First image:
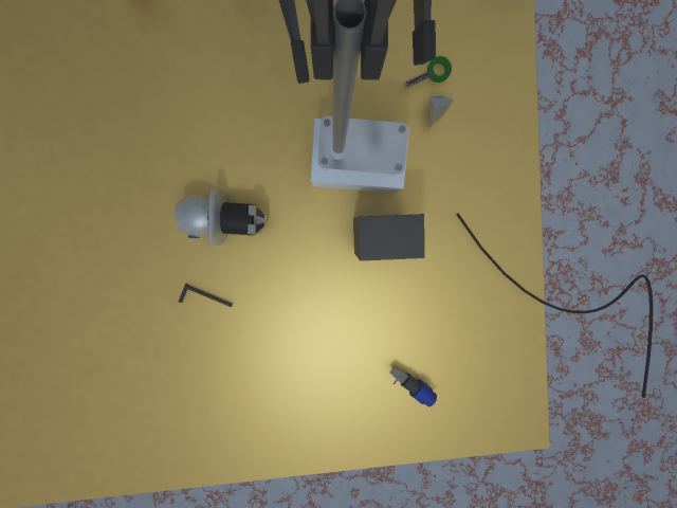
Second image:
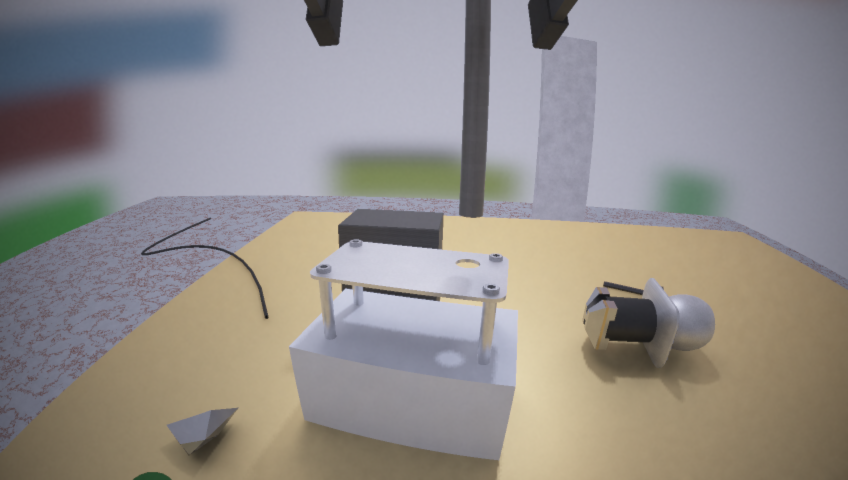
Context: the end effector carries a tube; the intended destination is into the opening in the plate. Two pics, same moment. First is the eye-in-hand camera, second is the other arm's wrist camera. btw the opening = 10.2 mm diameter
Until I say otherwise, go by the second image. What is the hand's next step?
It's lined up and straight, so guide it straight in.
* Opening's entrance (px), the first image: (338, 153)
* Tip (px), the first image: (338, 147)
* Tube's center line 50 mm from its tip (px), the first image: (340, 126)
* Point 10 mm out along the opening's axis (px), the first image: (338, 150)
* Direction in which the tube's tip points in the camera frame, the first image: [-0.02, -0.10, 1.00]
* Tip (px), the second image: (470, 214)
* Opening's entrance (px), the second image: (467, 263)
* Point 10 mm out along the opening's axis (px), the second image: (469, 240)
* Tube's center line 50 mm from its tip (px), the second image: (476, 84)
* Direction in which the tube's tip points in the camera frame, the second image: [-0.02, 0.95, 0.32]
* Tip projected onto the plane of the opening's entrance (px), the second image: (467, 263)
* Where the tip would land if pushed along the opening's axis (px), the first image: (338, 153)
